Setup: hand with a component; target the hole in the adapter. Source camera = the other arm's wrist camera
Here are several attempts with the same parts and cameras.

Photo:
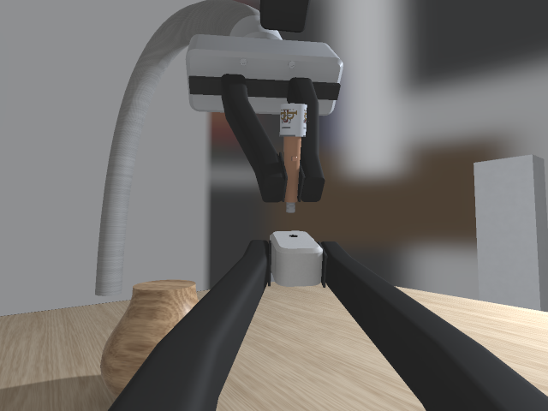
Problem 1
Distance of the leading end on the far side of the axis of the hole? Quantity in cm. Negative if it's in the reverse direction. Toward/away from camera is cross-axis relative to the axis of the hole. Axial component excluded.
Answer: -0.04
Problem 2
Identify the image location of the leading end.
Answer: (290, 211)
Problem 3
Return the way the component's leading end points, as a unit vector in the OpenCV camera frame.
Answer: [-0.02, 0.98, 0.19]

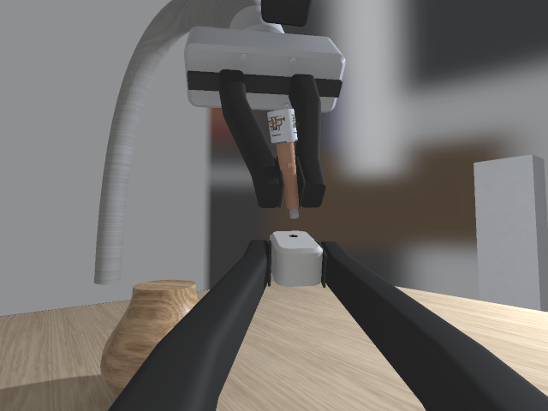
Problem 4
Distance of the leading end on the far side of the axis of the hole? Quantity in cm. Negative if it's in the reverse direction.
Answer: -0.21
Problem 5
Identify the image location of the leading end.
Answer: (294, 217)
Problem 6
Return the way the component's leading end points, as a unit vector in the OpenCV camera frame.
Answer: [0.14, 0.97, 0.21]

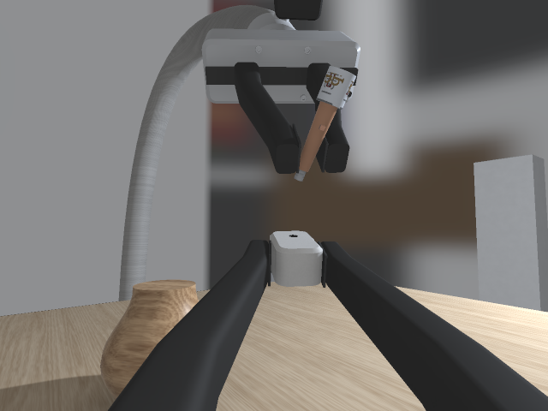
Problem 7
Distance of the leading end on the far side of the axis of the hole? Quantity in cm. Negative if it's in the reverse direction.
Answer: -0.29
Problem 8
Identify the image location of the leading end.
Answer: (298, 179)
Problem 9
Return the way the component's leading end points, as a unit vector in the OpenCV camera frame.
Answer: [-0.35, 0.89, 0.30]

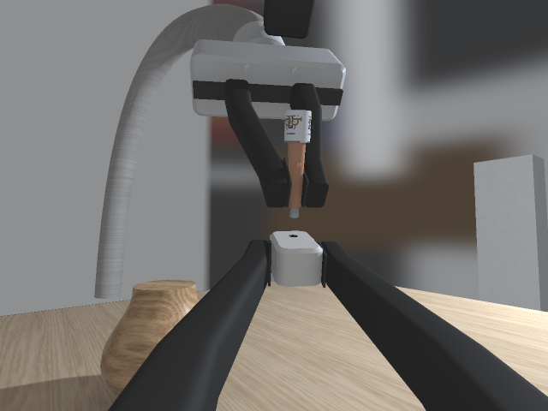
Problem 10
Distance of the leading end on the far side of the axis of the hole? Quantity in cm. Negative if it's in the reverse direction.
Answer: 0.00
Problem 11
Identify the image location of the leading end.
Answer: (294, 217)
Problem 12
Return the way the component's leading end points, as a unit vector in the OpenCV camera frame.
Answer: [-0.03, 0.98, 0.18]

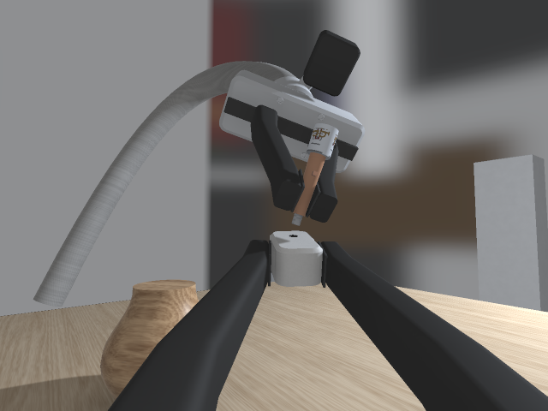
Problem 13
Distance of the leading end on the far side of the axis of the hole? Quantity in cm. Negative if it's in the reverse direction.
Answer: -0.13
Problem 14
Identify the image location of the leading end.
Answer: (295, 224)
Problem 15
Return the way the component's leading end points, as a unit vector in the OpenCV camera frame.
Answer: [-0.31, 0.95, -0.05]

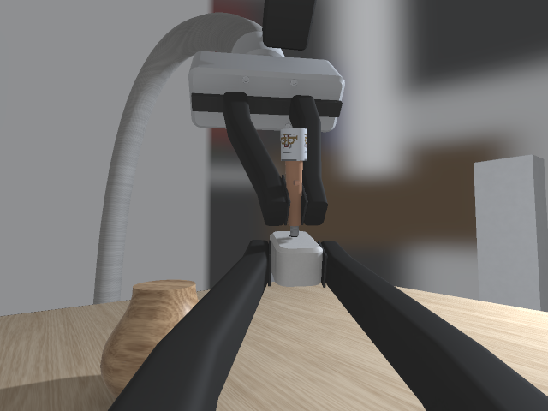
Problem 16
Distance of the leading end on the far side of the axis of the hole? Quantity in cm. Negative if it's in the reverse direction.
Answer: -0.30
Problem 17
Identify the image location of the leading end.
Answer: (294, 235)
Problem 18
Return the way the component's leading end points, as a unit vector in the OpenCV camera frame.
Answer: [0.02, 0.99, 0.16]

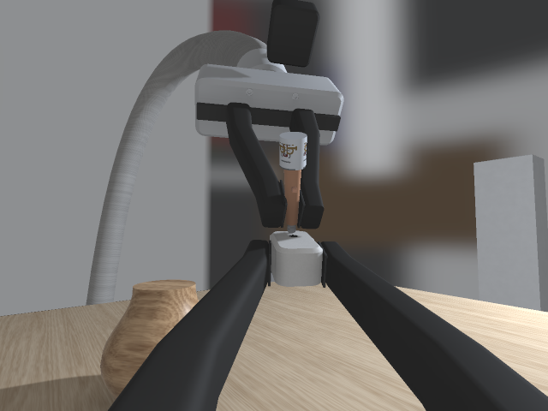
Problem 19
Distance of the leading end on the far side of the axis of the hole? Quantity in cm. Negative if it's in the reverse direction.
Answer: 0.62
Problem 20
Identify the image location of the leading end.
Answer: (291, 231)
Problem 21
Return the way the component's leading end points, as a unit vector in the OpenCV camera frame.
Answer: [0.01, 0.88, 0.48]

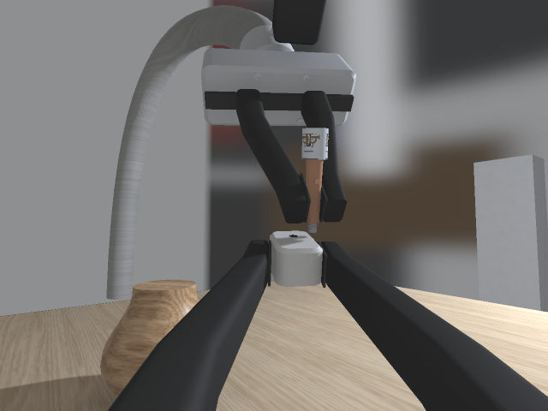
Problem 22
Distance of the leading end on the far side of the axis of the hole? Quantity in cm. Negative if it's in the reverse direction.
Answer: 0.19
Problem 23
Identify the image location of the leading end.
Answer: (312, 231)
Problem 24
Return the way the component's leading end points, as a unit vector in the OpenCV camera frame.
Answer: [0.00, 0.98, 0.20]
